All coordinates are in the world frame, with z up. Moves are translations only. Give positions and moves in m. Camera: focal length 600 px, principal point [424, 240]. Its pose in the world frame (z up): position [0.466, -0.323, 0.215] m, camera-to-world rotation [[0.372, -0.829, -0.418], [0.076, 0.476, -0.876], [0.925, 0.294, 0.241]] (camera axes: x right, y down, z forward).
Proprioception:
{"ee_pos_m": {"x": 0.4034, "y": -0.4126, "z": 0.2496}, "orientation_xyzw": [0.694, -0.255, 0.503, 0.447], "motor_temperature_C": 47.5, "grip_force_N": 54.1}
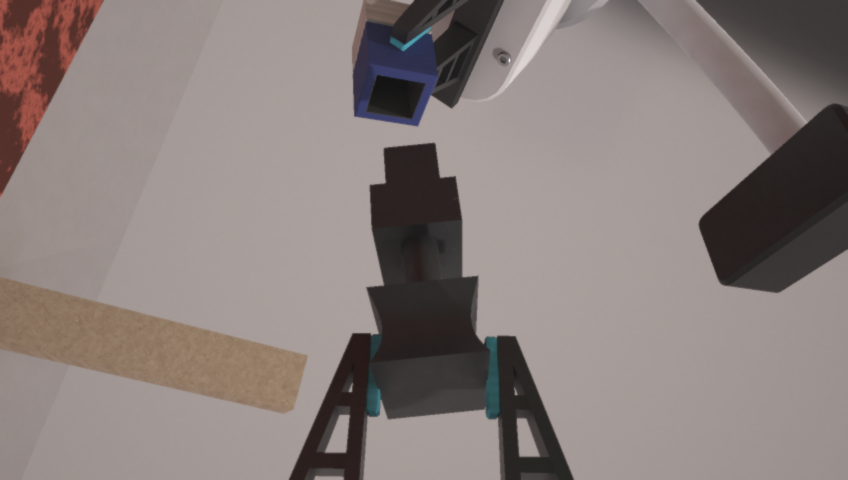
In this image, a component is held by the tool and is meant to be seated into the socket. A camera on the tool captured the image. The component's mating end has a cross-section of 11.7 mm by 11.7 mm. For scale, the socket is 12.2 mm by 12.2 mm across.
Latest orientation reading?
[0.694, -0.255, 0.503, 0.447]
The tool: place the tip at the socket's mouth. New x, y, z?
{"x": 0.4108, "y": -0.4337, "z": 0.2436}
